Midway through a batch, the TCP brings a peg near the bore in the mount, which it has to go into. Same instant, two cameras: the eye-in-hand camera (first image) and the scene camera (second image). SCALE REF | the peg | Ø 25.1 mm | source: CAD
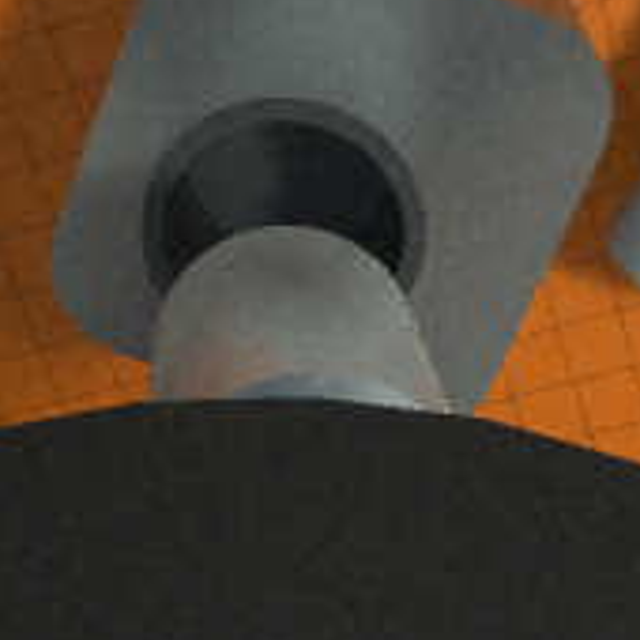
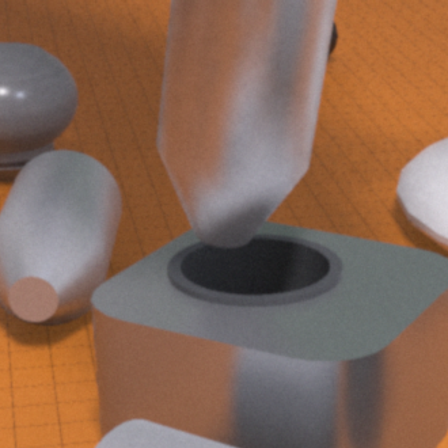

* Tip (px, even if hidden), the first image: [277, 306]
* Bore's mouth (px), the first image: [282, 235]
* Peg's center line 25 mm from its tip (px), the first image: [290, 391]
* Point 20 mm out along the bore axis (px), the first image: [274, 322]
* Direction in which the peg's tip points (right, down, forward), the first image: [-0.05, -0.15, 0.99]
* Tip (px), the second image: [222, 234]
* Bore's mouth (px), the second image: [255, 265]
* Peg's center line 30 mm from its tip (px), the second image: [245, 64]
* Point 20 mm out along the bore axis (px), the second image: [253, 151]
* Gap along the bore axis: 5.3 mm
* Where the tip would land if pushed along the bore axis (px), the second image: [223, 263]
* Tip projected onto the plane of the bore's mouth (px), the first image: [280, 284]
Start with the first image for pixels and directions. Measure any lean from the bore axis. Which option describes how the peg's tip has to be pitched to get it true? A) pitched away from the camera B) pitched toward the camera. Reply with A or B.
B
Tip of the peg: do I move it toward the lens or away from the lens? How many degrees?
Toward the lens, 9°
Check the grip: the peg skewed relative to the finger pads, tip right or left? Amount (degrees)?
Left, 5 degrees
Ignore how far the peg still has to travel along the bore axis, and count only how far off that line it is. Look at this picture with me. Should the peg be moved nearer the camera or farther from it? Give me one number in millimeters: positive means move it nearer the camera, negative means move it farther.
+5.6 mm
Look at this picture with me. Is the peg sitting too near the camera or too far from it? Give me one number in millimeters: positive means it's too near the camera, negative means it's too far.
-5.6 mm
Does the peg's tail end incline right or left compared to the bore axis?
Right
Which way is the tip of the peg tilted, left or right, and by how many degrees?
Left, 4 degrees
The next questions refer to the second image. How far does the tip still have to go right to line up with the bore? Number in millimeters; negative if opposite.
5.5
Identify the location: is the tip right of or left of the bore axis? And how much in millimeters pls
Left, 5.5 mm
